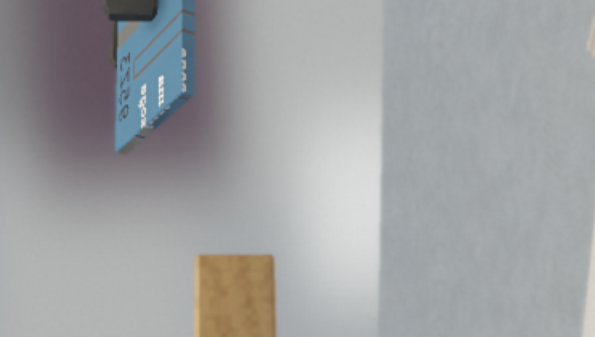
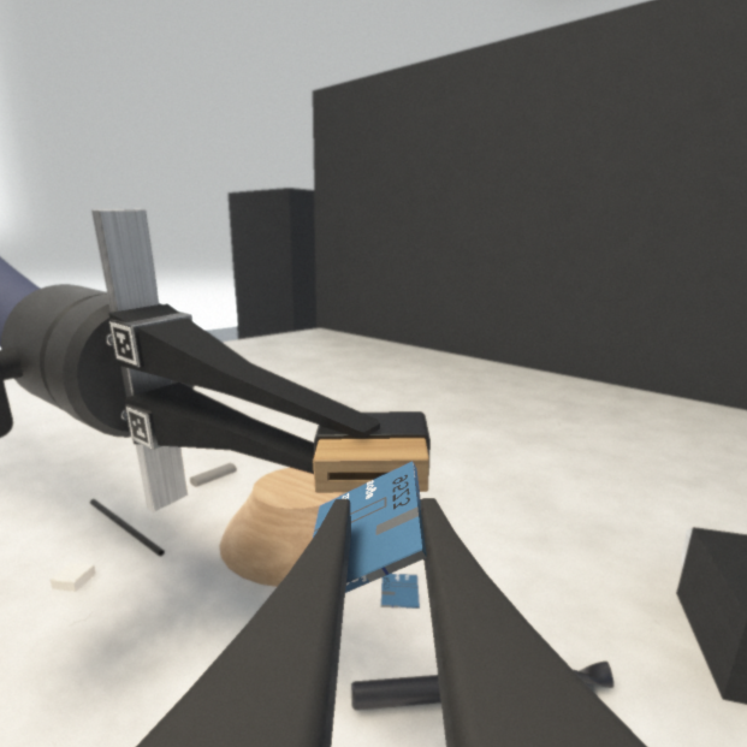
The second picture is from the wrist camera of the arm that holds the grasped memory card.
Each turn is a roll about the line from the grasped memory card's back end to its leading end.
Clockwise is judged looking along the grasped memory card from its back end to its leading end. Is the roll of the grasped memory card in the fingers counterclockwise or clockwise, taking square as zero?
Counterclockwise

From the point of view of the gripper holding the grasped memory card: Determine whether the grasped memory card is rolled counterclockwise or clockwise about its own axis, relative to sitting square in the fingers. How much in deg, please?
28° counterclockwise

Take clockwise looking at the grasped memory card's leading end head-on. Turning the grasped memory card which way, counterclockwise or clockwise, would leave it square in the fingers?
Counterclockwise
